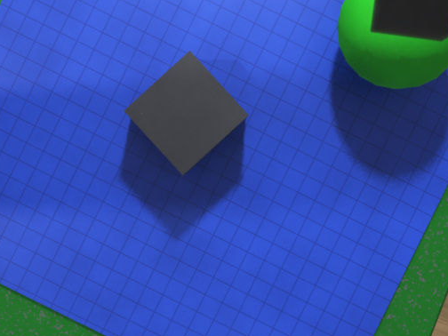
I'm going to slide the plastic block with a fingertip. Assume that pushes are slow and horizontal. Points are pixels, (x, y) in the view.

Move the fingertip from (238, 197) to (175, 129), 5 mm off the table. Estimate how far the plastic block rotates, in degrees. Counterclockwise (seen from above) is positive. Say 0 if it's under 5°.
-33
